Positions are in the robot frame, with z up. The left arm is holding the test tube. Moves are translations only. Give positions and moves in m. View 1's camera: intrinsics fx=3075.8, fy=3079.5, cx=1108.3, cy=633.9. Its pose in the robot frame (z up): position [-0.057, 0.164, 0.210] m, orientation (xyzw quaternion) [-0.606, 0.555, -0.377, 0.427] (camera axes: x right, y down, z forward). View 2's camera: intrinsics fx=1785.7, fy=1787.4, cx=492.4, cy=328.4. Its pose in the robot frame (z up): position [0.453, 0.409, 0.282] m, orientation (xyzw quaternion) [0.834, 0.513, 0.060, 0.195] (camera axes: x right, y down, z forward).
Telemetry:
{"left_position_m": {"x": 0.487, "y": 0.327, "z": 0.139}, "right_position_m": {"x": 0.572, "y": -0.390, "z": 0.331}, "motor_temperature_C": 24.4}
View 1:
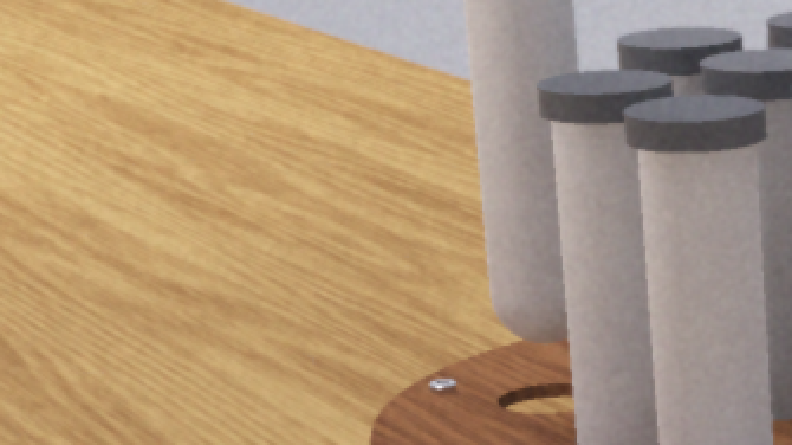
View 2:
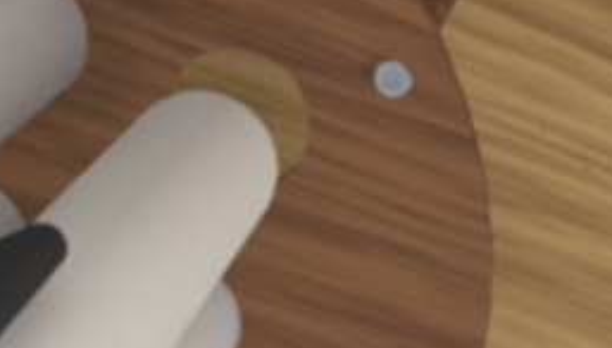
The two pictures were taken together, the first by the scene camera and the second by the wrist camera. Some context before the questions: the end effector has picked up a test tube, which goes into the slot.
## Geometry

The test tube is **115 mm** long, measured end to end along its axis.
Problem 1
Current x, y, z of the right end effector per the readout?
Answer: {"x": 0.572, "y": -0.390, "z": 0.331}
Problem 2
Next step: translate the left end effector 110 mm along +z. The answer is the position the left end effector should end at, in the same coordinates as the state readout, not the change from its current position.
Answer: {"x": 0.487, "y": 0.327, "z": 0.249}
